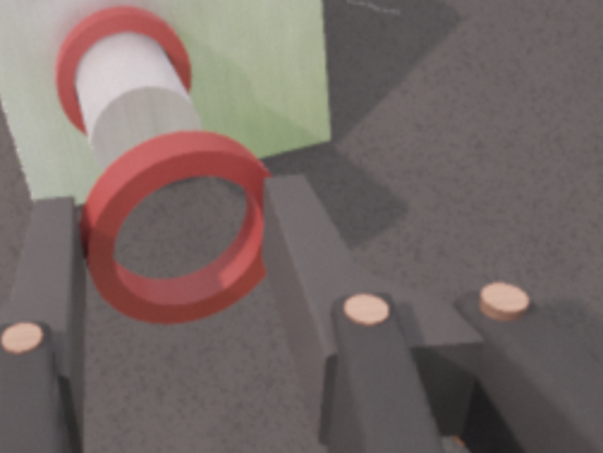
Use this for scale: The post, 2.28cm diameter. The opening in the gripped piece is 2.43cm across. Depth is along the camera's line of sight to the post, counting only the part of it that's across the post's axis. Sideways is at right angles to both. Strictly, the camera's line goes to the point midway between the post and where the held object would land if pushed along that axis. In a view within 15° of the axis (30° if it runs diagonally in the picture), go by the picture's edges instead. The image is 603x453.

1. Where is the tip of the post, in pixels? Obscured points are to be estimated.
[146, 139]
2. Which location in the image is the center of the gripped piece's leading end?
[175, 219]
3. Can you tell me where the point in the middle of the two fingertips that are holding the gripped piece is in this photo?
[171, 228]
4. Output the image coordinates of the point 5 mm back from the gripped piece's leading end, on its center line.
[185, 236]
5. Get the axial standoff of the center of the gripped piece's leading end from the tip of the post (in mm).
34.5 mm
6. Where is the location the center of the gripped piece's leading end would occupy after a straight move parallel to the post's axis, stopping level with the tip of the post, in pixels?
[141, 131]
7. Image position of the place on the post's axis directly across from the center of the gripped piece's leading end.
[181, 228]
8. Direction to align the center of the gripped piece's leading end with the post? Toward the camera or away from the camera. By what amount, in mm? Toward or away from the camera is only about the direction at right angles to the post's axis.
Away, 2.1 mm
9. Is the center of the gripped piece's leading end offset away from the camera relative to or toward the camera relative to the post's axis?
Toward
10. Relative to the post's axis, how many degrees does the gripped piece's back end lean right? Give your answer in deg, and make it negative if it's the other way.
5
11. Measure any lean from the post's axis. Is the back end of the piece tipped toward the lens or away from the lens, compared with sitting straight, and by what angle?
Away from the lens, 4°
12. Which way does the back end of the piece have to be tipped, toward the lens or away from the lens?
Toward the lens
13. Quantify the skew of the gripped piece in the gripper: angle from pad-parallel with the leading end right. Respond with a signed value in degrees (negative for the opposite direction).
-12
